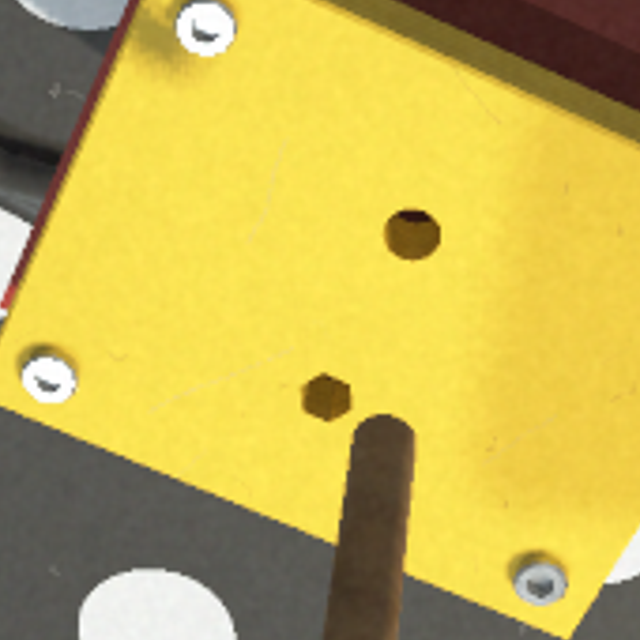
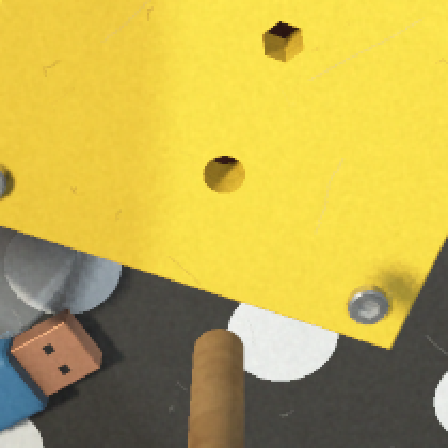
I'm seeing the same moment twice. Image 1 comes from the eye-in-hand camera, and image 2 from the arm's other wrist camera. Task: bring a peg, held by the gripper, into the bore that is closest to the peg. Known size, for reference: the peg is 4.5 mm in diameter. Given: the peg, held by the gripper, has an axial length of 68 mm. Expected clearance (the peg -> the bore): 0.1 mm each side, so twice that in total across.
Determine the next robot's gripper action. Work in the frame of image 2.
It's lined up and straight, so slide it straight in.
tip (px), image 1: (384, 441)
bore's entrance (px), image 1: (412, 235)
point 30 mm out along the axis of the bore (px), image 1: (387, 430)
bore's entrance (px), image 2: (224, 174)
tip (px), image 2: (219, 350)
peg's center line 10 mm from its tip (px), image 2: (216, 427)
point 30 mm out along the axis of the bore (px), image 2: (218, 338)
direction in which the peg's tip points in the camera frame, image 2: [-0.08, -0.31, 0.95]
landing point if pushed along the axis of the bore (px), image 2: (225, 175)
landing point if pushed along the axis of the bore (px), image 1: (410, 234)
